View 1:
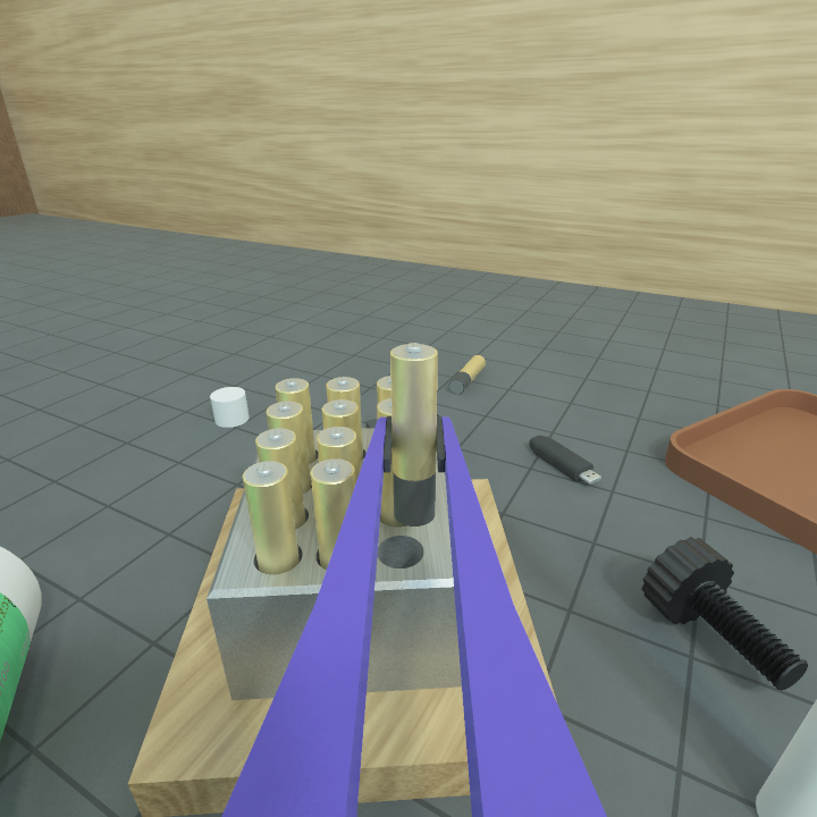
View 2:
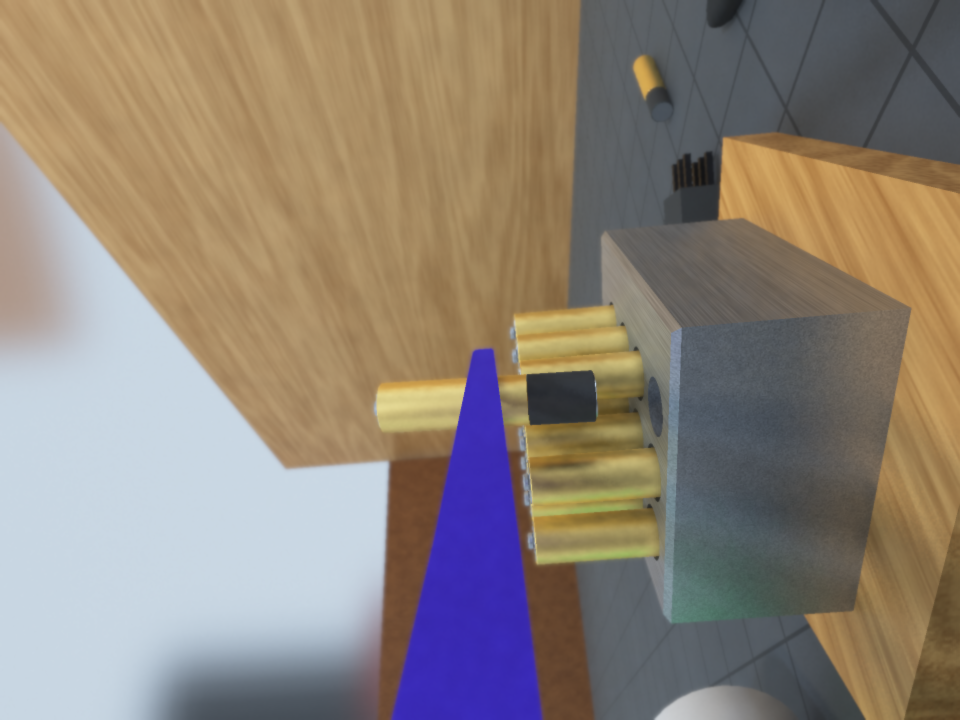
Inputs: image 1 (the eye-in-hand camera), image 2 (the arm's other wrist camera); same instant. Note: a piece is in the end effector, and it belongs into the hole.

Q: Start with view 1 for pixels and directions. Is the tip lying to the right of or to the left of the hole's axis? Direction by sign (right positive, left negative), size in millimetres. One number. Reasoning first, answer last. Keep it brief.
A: Tip at [414, 514], hole at [400, 551]
Gap along the axis ≈ 12.2 mm
Pushed straight in, it lands at [414, 551]
Its miss has a component of 14.1 px right
Scale that way ≈ 3.78 px/mm
Offset = 14.1 / 3.78 = 3.7 mm
Answer: 3.7

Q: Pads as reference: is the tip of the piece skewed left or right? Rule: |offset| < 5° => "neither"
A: neither

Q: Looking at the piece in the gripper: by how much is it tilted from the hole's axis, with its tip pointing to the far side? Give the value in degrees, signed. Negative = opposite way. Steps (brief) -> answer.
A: Tip at [414, 514]
30 mm back along its center line: [414, 408]
If it were straight, that would be at [414, 411]
The difference has a component of 3.2 px to the far side
At about 2.08 px/mm, that's 3.2 / 2.08 = 1.5 mm
Its back end leans asin(1.5 / 30) = 3° that way, so its tip points to the near side
Answer: -3

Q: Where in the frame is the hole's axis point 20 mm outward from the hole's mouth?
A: [399, 490]

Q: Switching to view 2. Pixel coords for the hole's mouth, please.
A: [655, 406]

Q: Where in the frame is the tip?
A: [594, 395]

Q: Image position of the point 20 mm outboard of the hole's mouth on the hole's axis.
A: [557, 414]

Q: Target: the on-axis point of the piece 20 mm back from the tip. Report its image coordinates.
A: [496, 401]

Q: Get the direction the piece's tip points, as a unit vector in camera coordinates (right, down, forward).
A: [0.99, -0.06, -0.09]

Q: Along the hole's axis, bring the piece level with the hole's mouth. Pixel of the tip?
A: [655, 390]

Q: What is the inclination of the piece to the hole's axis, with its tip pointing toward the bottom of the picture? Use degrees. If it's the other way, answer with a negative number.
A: 1

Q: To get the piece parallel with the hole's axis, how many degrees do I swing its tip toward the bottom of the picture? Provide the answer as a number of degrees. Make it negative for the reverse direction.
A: -1
